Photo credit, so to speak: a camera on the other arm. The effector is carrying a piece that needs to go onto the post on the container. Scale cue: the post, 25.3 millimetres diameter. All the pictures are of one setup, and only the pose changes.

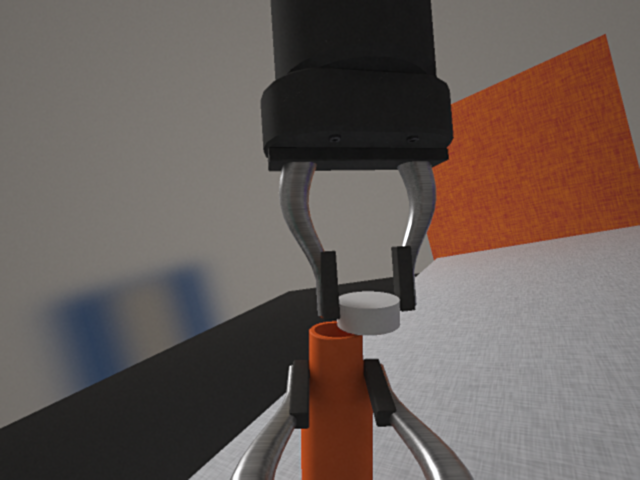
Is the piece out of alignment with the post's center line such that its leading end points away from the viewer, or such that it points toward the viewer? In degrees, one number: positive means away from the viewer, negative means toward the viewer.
2.4

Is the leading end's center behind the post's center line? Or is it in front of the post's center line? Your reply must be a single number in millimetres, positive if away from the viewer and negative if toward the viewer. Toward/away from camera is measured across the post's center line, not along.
4.4
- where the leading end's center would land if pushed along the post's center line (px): (368, 327)
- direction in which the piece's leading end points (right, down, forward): [0.05, 1.00, 0.07]

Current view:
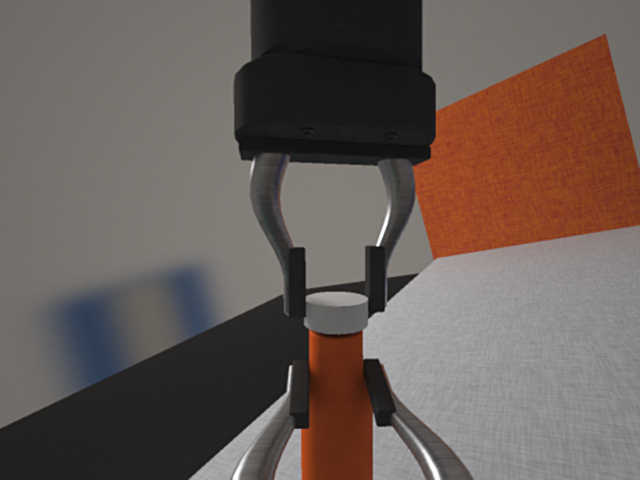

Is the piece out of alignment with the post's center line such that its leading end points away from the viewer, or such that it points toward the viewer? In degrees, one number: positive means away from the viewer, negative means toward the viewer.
0.0

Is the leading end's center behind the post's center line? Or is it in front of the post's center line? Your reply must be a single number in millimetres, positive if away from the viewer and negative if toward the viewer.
0.0
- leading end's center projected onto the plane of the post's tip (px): (336, 329)
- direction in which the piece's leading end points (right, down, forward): [0.01, 1.00, 0.03]

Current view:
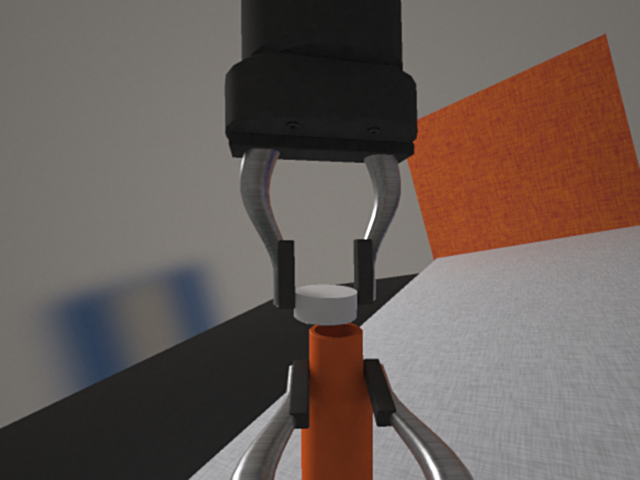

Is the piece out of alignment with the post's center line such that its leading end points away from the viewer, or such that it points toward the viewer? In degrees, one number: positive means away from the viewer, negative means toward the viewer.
0.7

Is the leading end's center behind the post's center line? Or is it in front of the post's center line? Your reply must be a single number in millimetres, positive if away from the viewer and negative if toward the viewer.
1.9
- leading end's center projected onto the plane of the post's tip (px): (325, 328)
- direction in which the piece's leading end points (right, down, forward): [-0.01, 1.00, 0.04]

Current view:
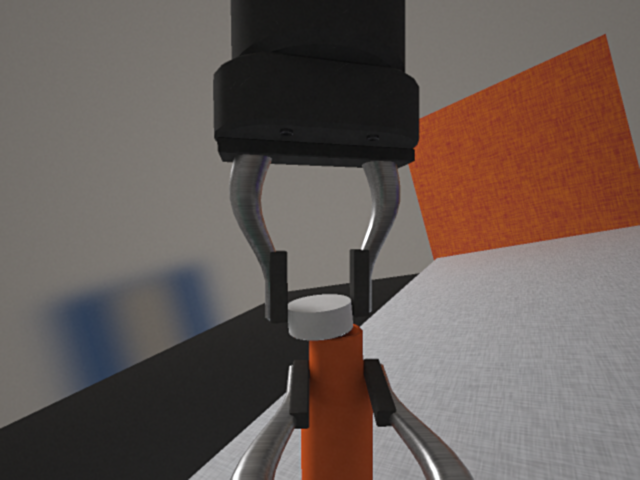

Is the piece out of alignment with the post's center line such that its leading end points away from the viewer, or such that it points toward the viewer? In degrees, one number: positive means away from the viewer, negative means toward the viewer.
1.3

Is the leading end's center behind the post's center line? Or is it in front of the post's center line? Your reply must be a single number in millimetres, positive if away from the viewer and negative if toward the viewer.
-2.3
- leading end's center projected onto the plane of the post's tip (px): (321, 331)
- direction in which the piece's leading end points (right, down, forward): [0.10, 0.99, 0.05]

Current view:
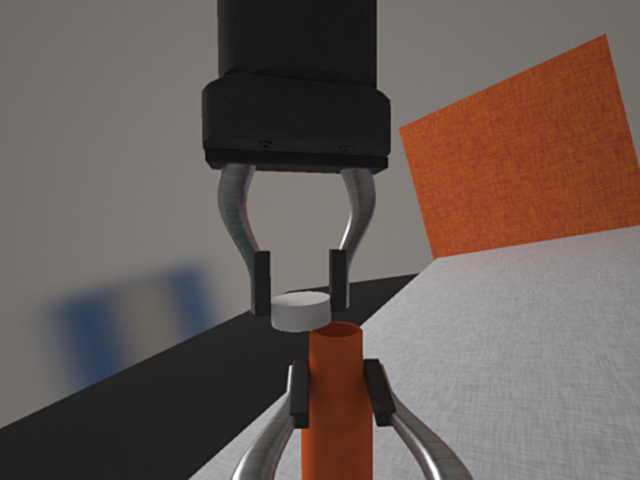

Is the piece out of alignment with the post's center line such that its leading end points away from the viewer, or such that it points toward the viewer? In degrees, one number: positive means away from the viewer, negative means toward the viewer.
0.5

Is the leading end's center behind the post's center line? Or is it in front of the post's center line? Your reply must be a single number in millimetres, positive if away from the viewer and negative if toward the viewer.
9.8
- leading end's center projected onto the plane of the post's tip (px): (301, 323)
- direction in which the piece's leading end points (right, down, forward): [0.06, 1.00, 0.04]

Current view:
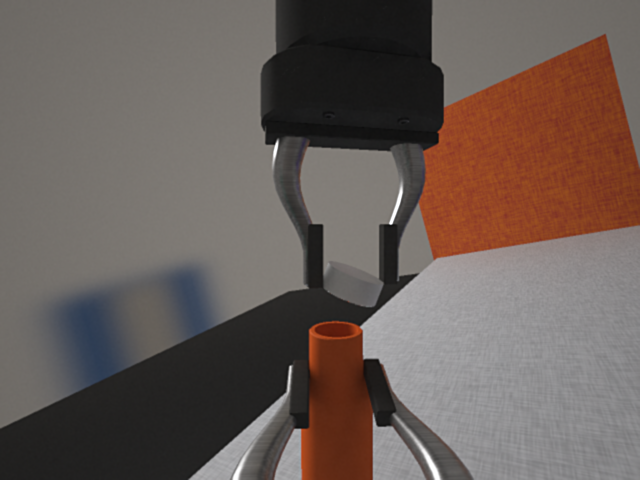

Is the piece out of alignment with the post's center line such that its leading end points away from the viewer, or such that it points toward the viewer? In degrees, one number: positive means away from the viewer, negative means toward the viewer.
2.9

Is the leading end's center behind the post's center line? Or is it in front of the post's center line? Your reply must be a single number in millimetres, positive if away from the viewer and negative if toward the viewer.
13.6
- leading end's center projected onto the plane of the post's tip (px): (347, 320)
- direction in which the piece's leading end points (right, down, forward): [-0.35, 0.93, 0.10]

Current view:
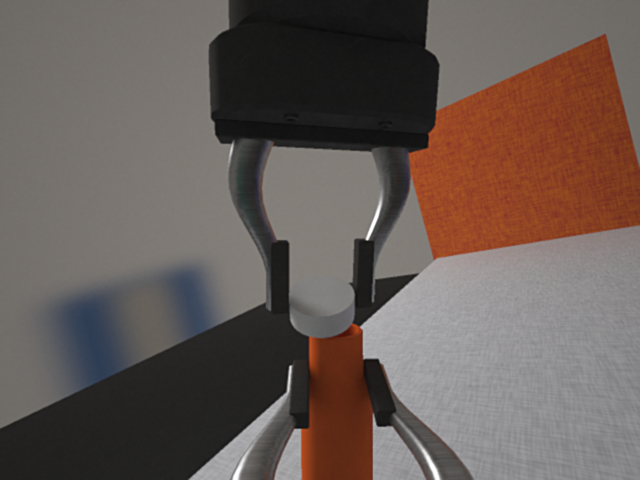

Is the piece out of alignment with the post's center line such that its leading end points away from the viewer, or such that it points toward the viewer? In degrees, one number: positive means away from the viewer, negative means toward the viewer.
25.7

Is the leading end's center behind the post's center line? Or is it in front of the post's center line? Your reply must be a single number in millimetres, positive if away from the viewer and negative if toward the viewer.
-1.2
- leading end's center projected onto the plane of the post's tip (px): (322, 330)
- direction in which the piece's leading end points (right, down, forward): [0.05, 0.89, 0.46]

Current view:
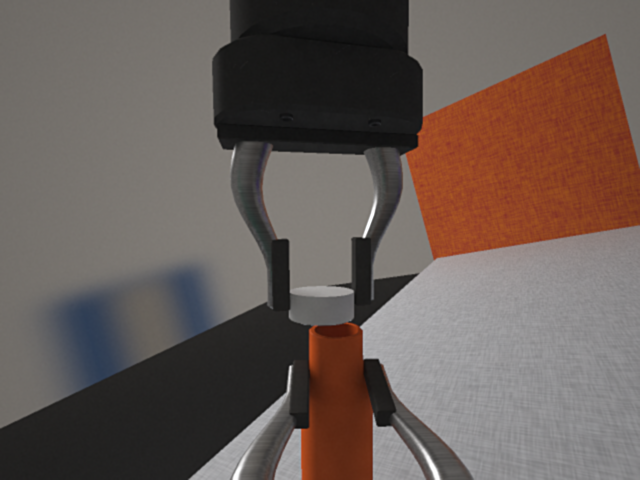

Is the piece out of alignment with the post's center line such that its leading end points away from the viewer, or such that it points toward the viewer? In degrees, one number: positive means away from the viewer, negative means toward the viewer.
-2.2

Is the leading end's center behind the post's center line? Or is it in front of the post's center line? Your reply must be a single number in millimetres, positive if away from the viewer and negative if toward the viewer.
-2.7
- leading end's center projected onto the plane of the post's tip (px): (321, 331)
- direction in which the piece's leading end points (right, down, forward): [0.00, 1.00, -0.01]
